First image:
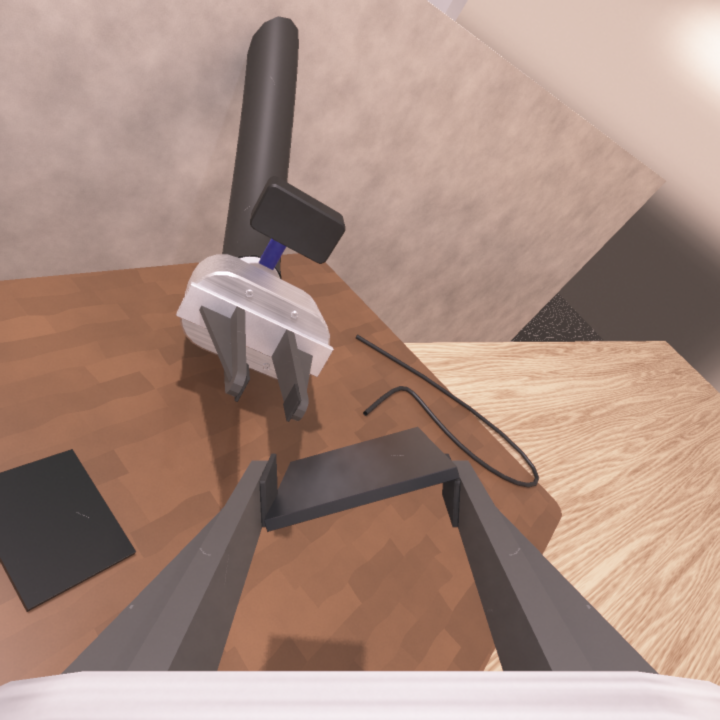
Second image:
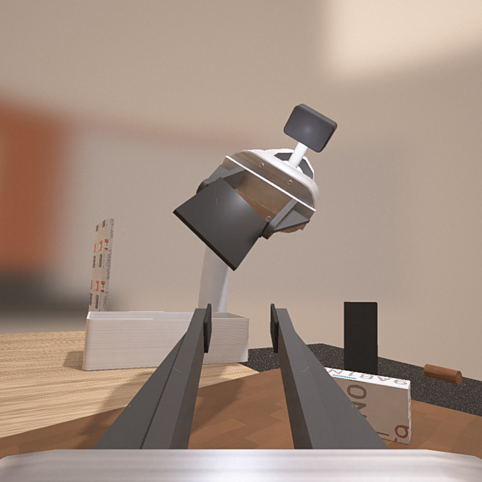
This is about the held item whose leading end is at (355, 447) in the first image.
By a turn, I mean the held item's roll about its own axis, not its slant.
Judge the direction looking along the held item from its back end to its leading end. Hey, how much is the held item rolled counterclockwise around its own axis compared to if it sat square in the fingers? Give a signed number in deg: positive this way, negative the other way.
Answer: 15
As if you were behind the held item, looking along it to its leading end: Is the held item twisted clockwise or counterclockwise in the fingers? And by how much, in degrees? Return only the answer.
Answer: counterclockwise, 15 degrees
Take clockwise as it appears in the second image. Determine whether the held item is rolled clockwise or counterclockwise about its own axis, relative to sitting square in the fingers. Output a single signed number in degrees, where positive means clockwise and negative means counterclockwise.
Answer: 15
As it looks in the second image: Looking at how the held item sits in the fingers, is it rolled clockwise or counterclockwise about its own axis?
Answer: clockwise
